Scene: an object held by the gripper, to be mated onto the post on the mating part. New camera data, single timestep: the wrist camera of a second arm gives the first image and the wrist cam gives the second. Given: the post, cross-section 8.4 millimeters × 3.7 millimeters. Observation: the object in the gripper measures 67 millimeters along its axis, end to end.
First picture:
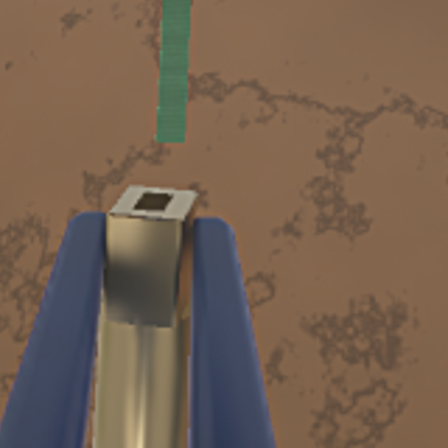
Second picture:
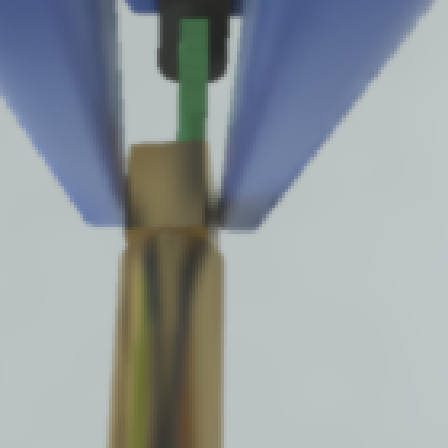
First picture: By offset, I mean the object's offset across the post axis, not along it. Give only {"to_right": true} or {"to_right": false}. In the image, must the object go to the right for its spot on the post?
{"to_right": true}
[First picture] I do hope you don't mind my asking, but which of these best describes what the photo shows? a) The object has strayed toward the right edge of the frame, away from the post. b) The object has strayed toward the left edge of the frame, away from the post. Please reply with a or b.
b
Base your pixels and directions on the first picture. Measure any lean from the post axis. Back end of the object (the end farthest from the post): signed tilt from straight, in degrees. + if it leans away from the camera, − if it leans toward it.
9°
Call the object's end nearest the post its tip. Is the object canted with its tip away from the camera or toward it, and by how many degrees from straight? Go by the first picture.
Tip toward the camera, 9°
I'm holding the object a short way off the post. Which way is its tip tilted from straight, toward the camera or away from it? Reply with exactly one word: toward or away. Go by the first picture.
toward
